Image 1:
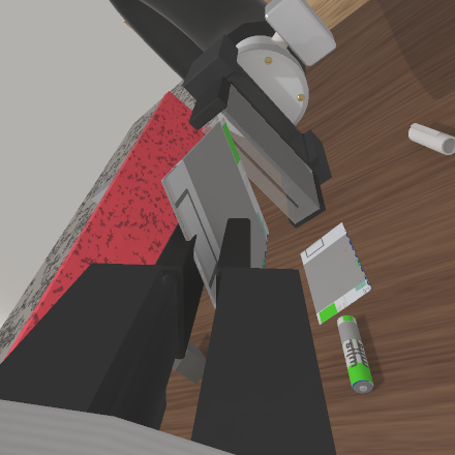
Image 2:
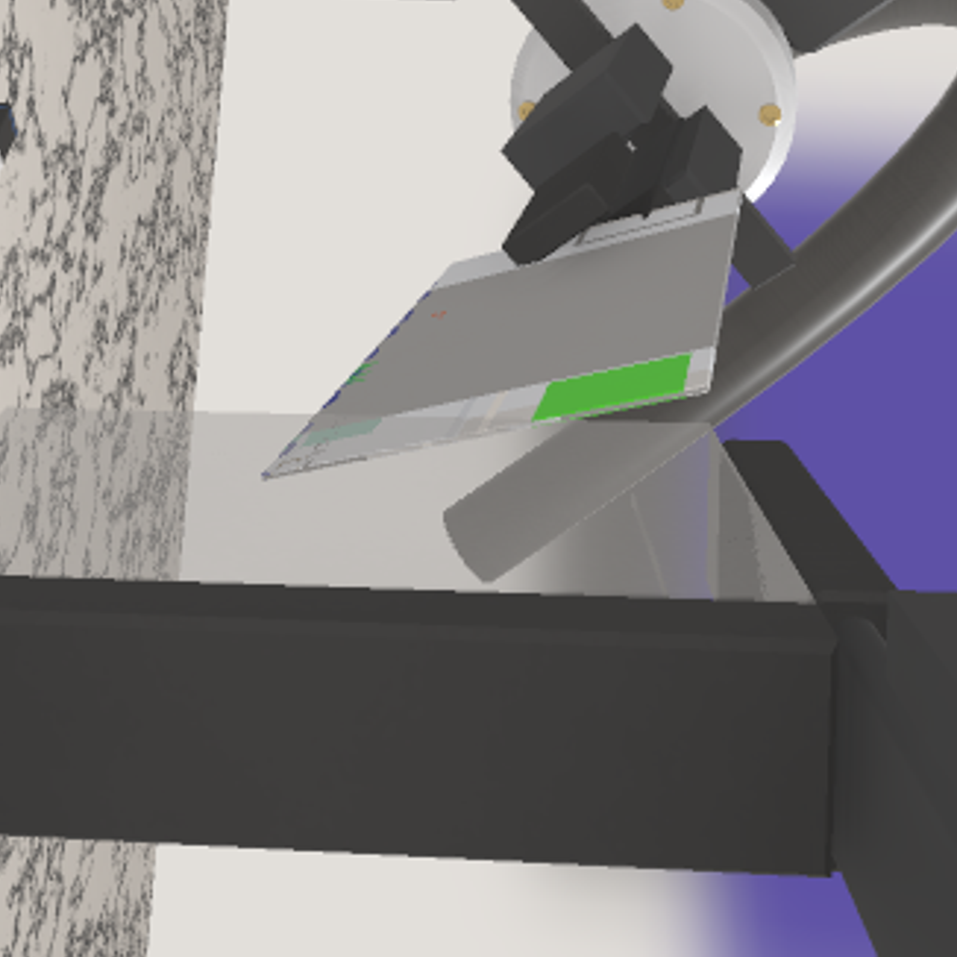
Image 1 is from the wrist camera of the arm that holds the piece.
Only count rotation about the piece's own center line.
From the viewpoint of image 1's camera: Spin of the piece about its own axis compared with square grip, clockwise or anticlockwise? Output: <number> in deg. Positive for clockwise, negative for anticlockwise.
-21
